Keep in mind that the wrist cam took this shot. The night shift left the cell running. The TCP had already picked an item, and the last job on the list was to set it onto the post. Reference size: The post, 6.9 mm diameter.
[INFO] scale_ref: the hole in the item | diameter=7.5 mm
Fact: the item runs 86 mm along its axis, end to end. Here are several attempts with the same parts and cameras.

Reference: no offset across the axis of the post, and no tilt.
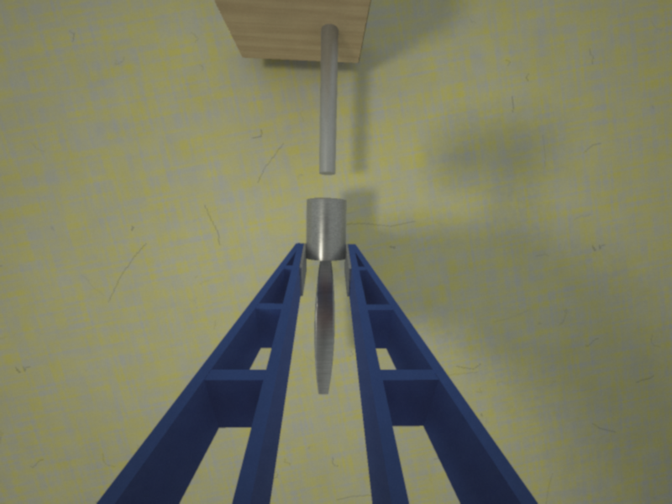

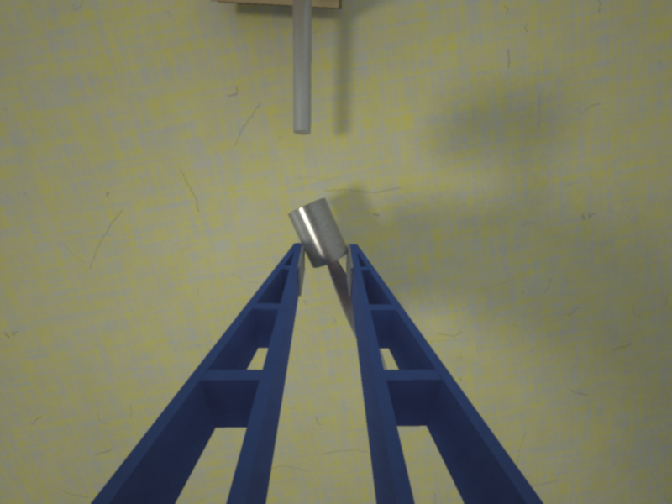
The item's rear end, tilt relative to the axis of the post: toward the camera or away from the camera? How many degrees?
toward, 3.4 degrees
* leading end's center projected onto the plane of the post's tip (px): x=306, y=132

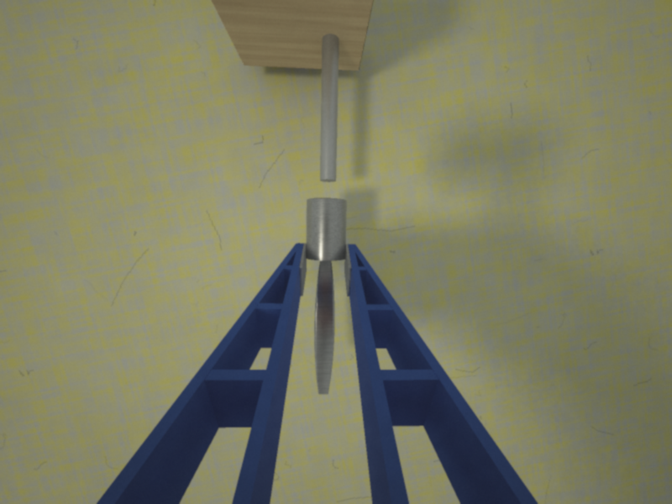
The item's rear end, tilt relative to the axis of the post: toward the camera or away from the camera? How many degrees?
0.0 degrees
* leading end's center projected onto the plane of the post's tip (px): x=327, y=180

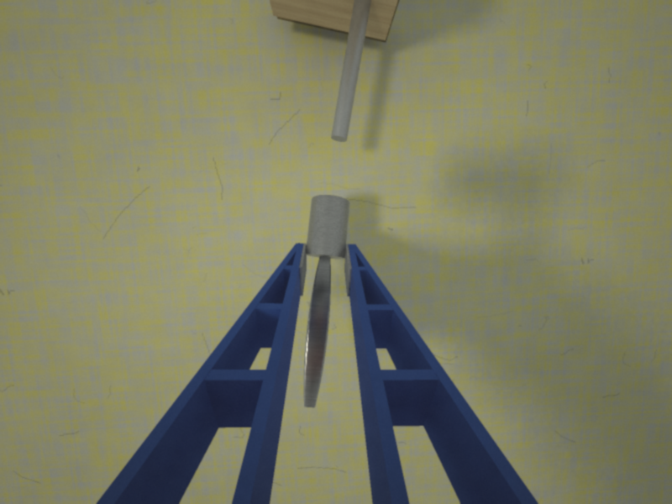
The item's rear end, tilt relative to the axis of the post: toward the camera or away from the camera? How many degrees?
toward, 11.3 degrees
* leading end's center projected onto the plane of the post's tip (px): x=341, y=140

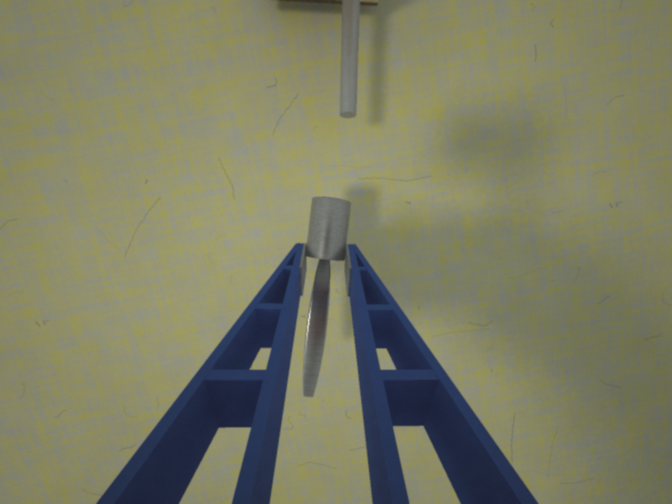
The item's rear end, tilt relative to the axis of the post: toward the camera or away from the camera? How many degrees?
toward, 5.3 degrees
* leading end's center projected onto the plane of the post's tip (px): x=333, y=114

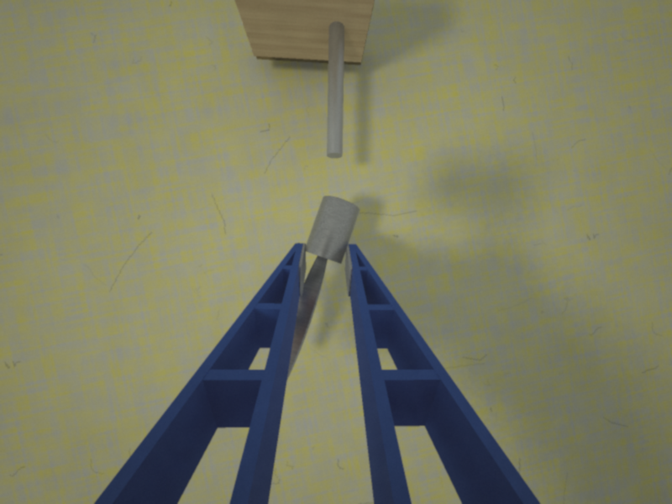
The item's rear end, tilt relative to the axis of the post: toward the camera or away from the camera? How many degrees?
toward, 2.3 degrees
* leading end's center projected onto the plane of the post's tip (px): x=342, y=154

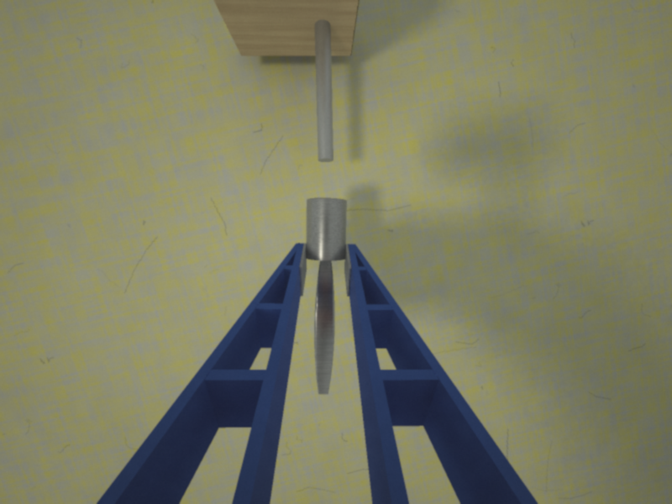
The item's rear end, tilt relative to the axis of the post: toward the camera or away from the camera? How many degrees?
toward, 0.3 degrees
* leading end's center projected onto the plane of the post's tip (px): x=325, y=155

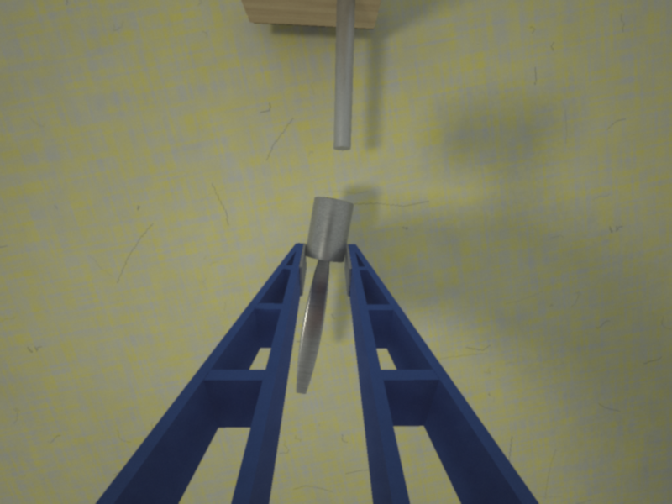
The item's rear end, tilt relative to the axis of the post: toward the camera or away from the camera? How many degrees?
toward, 4.0 degrees
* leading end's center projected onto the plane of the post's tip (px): x=335, y=150
